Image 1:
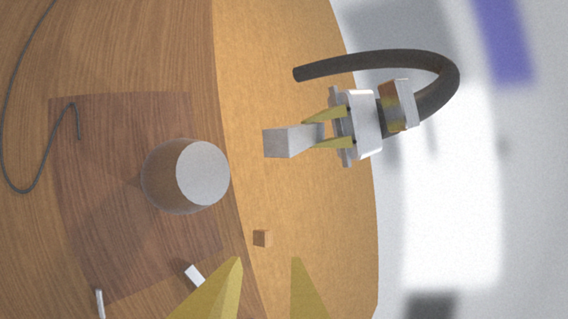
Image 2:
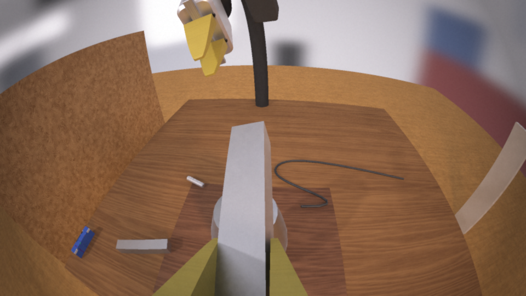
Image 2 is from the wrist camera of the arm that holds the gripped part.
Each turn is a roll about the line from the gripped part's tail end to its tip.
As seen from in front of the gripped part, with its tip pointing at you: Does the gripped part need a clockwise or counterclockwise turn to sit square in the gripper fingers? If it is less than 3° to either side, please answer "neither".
counterclockwise
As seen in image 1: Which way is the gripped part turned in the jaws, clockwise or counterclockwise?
clockwise
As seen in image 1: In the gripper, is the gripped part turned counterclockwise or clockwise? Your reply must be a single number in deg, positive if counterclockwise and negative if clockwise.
-9
